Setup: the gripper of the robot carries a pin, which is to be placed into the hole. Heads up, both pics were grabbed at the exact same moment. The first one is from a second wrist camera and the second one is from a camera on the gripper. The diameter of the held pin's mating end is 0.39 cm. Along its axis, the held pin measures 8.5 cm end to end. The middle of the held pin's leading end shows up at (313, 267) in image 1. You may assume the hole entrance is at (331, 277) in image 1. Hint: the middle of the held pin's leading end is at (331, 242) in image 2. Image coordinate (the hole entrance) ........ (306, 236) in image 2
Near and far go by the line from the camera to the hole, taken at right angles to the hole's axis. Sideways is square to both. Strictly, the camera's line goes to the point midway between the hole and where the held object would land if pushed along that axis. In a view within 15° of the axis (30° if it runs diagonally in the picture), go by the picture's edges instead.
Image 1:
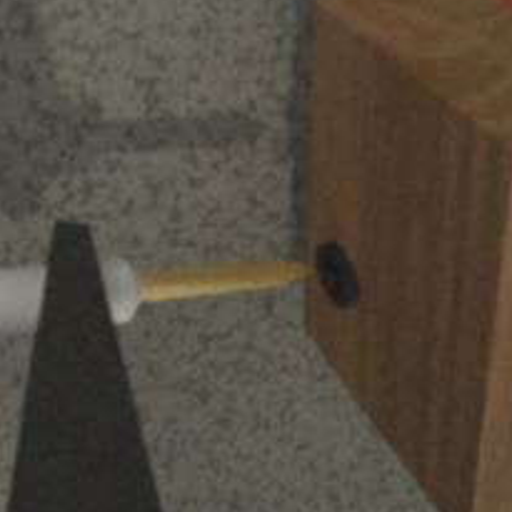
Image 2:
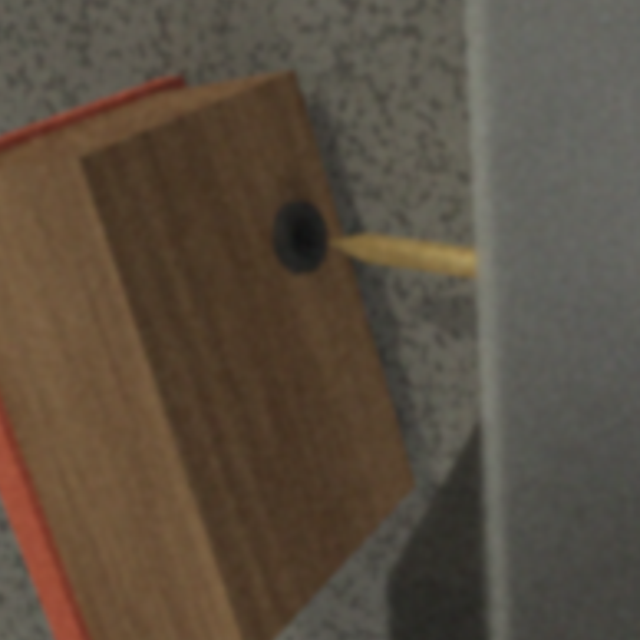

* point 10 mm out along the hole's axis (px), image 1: (274, 296)
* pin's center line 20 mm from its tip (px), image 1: (198, 280)
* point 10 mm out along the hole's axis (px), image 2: (370, 229)
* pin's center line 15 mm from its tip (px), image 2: (432, 256)
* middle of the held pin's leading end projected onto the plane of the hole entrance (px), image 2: (315, 243)
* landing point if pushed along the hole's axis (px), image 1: (326, 262)
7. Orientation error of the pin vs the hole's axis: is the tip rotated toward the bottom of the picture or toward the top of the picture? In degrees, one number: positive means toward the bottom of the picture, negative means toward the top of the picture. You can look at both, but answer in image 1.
9
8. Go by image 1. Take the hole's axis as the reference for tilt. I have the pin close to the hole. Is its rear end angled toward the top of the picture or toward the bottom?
Top
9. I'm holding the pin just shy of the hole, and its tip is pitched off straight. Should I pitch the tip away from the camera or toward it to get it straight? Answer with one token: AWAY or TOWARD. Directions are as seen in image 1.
TOWARD
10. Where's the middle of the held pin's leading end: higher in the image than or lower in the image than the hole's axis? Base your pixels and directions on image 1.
higher
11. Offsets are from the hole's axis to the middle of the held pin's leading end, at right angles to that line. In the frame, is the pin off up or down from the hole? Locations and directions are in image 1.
up
